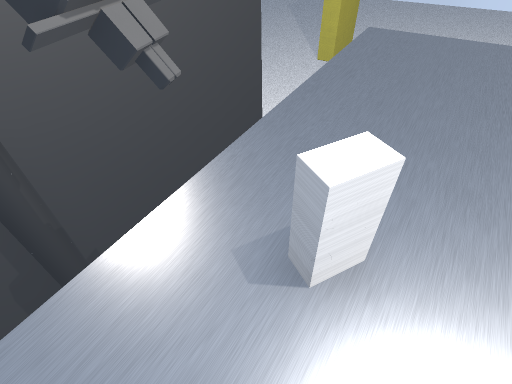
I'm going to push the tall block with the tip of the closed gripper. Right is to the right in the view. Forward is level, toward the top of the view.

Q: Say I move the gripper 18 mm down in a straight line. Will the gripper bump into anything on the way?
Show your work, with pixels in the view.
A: Path of the gripper's tip: (172, 82) to (176, 102)
Height above the table: 133 mm to 115 mm
Nothing is in the way.
Answer: No
